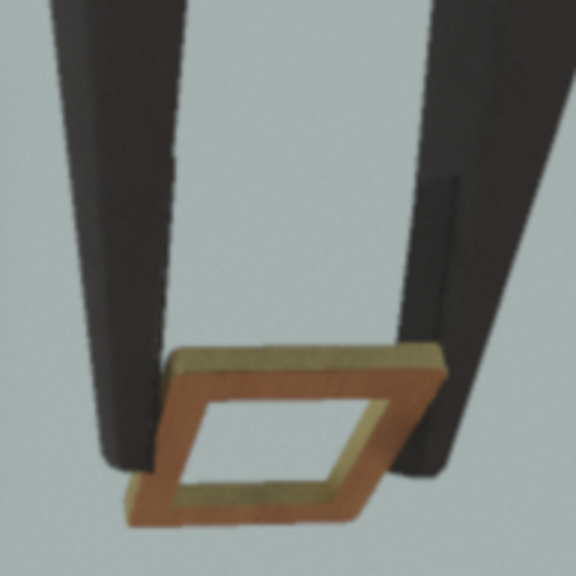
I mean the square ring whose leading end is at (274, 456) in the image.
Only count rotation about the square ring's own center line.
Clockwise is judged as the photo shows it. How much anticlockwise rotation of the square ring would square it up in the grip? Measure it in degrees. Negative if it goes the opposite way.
-4

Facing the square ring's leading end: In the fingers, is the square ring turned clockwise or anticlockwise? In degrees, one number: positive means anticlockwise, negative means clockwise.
4

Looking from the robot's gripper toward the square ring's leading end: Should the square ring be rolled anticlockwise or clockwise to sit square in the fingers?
Anticlockwise
